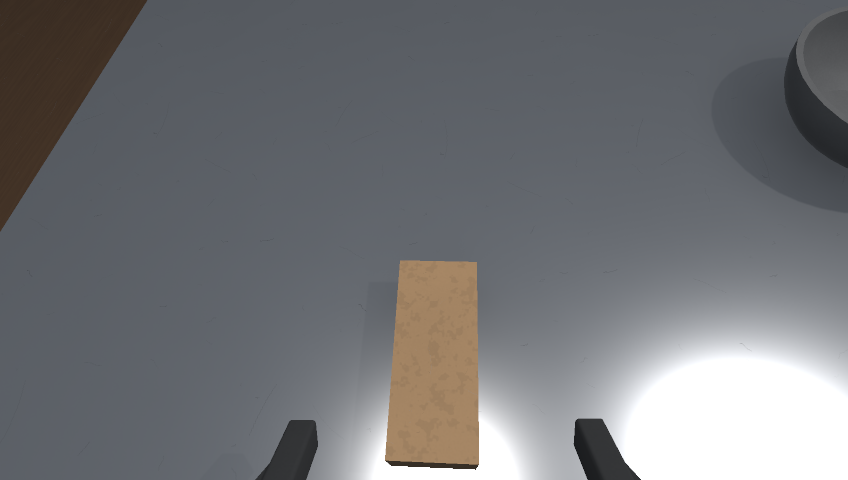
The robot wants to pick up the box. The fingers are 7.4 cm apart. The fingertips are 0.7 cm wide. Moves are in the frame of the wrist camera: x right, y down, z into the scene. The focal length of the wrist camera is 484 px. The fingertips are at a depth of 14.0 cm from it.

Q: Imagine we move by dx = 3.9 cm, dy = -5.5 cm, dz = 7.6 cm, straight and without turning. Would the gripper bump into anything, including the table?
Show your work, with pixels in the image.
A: Path of the gripper's tip: [444, 432] to [525, 241]
Height above the table: 4.4 cm to 0.3 cm
After 5.2 cm, a finger hits the box at [395, 325].
Answer: Yes
